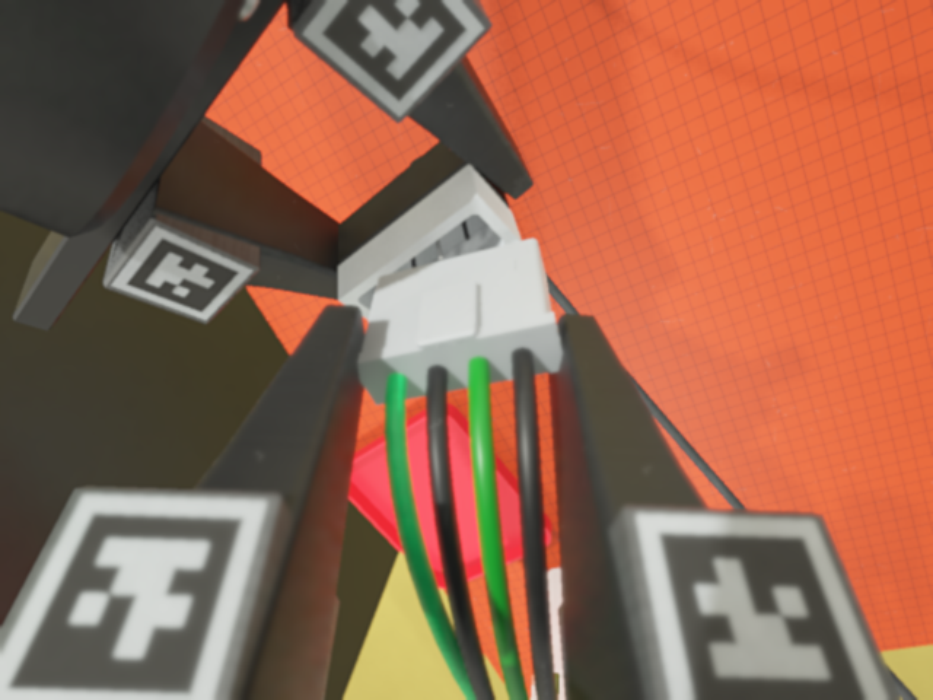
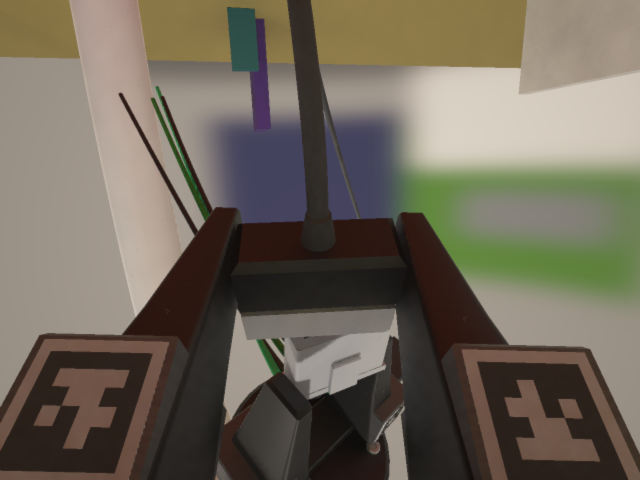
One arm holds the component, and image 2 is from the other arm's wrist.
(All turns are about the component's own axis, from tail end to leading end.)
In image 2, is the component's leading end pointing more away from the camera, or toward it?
Toward
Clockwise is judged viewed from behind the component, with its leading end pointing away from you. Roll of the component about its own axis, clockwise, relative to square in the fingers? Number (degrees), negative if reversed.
-19
